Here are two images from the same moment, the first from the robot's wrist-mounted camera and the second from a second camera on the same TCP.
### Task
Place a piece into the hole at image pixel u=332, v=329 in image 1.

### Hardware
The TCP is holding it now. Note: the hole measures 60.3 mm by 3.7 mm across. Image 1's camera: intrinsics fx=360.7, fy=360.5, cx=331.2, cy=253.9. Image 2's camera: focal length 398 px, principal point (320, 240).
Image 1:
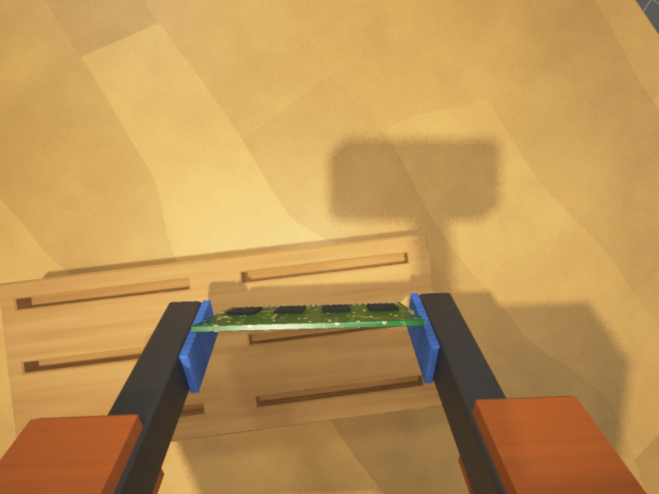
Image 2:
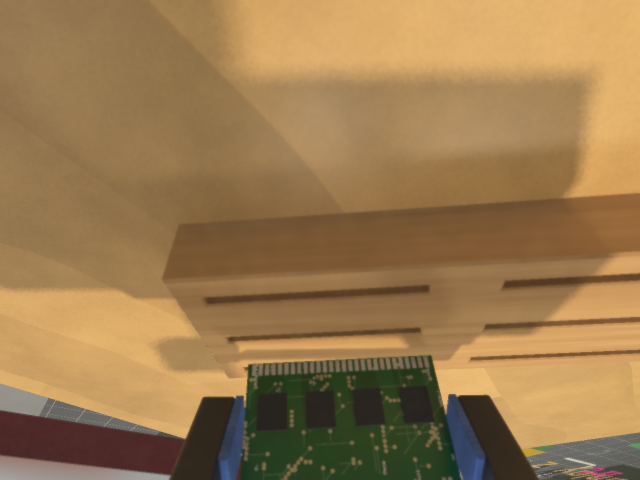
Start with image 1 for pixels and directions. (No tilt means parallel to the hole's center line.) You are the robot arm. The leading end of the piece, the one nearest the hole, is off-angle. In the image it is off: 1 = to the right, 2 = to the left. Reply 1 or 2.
1
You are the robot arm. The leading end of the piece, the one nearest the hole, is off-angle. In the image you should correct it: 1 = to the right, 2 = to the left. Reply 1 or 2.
2
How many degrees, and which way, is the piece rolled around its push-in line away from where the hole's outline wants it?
5° clockwise.
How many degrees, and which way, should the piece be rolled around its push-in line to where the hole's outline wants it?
5° counterclockwise.
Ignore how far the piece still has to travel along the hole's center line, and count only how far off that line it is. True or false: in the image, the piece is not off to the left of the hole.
False
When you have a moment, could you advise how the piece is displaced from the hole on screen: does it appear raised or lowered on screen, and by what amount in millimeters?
Raised, 8.8 mm
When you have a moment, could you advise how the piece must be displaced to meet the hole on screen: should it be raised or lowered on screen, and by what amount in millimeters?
Lowered, 8.8 mm
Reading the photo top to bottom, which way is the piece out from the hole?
Toward the top
